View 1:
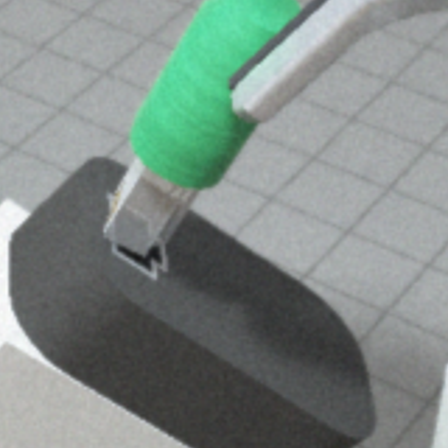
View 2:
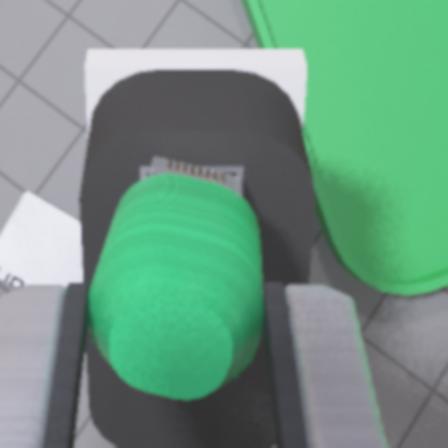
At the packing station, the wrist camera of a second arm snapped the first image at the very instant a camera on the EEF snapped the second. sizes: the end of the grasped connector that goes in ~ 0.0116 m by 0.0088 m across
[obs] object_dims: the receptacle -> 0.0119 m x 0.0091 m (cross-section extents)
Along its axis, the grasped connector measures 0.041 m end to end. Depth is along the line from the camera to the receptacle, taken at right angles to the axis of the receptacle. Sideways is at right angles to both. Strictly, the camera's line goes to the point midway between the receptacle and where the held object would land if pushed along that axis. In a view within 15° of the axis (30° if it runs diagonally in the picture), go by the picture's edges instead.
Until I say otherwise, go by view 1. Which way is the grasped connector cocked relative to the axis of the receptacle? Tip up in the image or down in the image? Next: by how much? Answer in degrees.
Down, 12 degrees
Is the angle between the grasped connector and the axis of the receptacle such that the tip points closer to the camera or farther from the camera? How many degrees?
Farther, 12 degrees
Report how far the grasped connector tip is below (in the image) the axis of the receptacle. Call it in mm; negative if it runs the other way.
-1.6
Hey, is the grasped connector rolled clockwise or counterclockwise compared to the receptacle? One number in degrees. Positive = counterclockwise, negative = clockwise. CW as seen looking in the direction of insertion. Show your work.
Across its tip, its midline runs from (102, 209) to (157, 236)
Matched to the receptacle, that would run from (101, 213) to (157, 232)
So it's rolled about 12° clockwise
So: -12
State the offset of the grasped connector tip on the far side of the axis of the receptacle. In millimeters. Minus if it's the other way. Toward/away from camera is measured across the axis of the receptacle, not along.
-1.0
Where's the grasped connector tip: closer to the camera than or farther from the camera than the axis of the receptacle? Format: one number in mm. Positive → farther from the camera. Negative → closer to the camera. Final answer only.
-1.0
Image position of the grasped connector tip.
(129, 222)
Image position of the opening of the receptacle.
(132, 236)
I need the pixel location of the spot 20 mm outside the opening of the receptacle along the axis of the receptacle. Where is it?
(230, 148)
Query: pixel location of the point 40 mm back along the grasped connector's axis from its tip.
(266, 8)
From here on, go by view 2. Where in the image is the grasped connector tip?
(191, 189)
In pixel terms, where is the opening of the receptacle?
(191, 193)
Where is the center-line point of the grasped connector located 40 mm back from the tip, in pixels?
(170, 344)
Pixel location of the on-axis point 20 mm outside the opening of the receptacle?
(193, 301)
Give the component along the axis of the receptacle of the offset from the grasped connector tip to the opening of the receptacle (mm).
1.6 mm
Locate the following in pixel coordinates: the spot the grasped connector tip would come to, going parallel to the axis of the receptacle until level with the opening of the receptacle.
(191, 181)
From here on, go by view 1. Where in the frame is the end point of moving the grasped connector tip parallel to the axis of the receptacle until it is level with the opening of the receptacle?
(122, 229)
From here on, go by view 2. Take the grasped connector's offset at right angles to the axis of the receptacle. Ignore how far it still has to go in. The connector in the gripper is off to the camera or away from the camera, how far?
To the camera, 1.9 mm.
